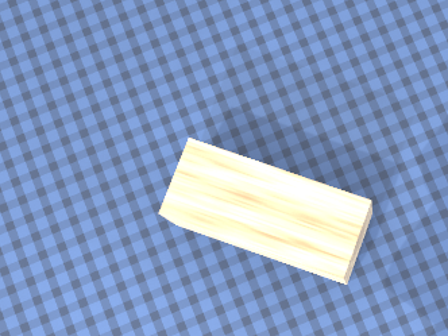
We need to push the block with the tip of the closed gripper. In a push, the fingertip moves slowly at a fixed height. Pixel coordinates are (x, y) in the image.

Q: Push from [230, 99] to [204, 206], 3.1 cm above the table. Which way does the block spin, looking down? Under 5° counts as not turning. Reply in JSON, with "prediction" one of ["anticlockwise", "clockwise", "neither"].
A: {"prediction": "anticlockwise"}
